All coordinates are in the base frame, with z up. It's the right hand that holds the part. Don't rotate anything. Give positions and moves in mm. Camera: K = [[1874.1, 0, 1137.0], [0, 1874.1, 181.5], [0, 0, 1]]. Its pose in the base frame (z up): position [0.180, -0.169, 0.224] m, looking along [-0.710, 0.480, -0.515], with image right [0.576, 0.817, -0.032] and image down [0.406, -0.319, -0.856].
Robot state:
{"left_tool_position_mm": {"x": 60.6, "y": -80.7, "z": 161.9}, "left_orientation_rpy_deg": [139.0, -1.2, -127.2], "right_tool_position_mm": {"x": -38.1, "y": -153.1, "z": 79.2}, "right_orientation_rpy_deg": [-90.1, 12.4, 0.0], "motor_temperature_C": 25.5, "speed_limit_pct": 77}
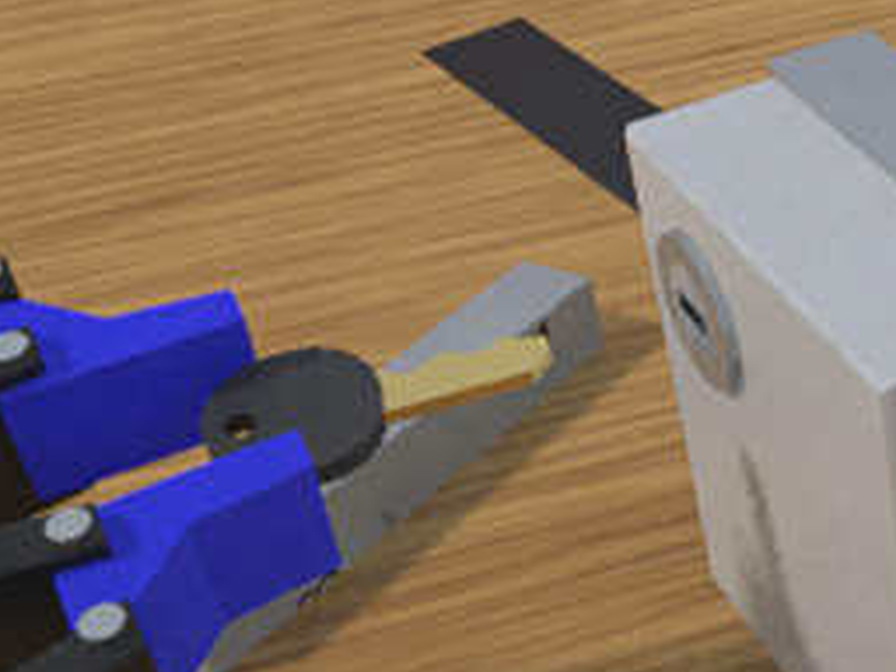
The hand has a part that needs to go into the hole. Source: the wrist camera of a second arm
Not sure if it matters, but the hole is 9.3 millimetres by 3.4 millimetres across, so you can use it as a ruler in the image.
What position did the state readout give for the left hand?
{"x": 60.6, "y": -80.7, "z": 161.9}
